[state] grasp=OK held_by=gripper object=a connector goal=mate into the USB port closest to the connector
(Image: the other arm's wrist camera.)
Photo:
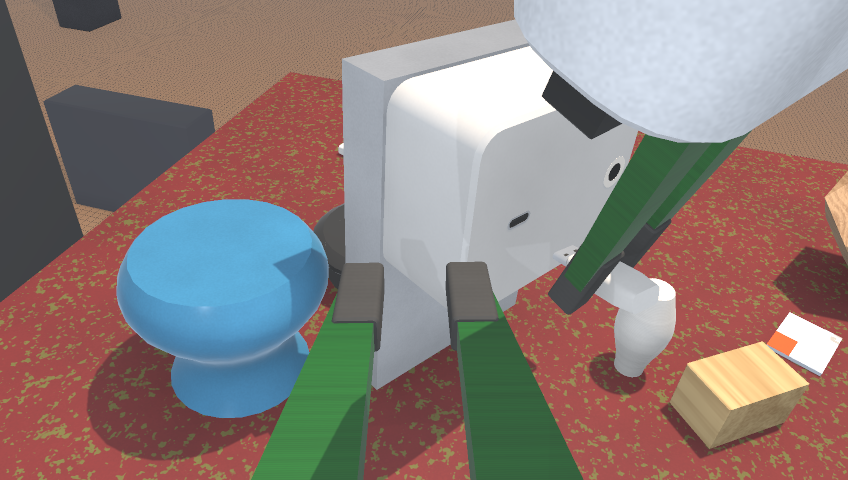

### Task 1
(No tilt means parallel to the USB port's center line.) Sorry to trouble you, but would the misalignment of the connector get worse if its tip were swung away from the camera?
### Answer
Yes
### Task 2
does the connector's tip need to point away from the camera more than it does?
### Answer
no
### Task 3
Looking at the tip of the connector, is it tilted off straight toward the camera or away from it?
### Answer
Away
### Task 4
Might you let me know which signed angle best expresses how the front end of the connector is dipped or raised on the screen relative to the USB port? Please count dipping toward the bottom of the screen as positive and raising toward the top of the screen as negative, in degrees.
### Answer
+2°
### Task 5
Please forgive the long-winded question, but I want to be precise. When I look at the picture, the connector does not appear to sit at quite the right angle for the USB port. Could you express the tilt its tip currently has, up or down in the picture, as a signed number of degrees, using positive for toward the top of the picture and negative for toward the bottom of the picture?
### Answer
-2°
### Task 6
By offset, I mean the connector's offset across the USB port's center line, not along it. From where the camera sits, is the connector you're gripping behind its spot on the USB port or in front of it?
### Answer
Behind
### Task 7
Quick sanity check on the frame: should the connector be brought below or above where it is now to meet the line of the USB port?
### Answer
Above
